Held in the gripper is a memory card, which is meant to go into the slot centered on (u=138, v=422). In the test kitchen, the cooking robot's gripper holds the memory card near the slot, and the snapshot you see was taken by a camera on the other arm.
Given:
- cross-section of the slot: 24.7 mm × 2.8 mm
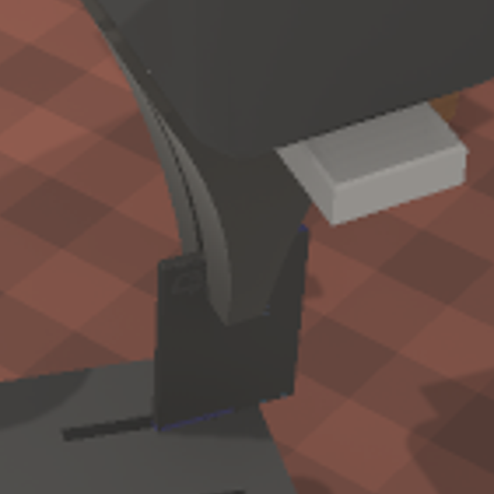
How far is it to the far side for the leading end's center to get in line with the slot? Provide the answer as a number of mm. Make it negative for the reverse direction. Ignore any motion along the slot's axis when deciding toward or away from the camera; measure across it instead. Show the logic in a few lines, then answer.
Leading end at (223, 410), slot at (138, 422)
Gap along the axis ≈ 0.2 mm
Pushed straight in, it lands at (223, 411)
Its miss has a component of 17.4 px to the far side
Scale that way ≈ 4.25 px/mm
Offset = 17.4 / 4.25 = 4.1 mm
So: -4.1
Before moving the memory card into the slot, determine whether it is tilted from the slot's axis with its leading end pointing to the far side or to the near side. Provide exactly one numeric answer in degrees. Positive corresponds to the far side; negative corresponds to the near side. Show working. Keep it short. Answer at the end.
Leading end at (223, 410)
10 mm back along its center line: (226, 361)
If it were straight, that would be at (228, 363)
The difference has a component of 1.8 px to the far side
At about 4.24 px/mm, that's 1.8 / 4.24 = 0.4 mm
Its tail end leans asin(0.4 / 10) = 2° that way, so its leading end points to the near side
So: -2
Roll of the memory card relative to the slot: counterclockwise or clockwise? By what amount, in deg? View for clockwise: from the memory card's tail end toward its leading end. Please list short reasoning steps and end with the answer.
Across its leading end, its midline runs from (154, 429) to (290, 391)
Matched to the slot, that would run from (151, 422) to (294, 398)
So it's rolled about 8° counterclockwise
So: Counterclockwise, 8°
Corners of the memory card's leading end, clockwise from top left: (152, 425), (287, 388), (293, 395), (157, 433)
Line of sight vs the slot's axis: 47°
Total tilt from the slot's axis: 3°
